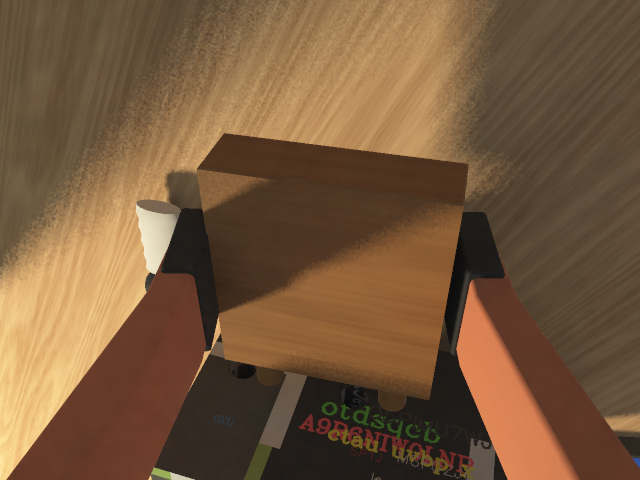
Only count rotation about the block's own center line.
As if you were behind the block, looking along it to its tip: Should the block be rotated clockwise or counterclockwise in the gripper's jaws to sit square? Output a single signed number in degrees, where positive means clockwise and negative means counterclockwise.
-13

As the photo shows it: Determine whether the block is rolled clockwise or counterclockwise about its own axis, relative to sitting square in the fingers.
Clockwise

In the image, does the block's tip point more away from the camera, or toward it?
Away

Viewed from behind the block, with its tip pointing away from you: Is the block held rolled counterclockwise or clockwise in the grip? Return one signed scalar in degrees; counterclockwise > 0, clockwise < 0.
-13

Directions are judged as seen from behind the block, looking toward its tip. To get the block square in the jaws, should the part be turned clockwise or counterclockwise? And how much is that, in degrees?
13° counterclockwise
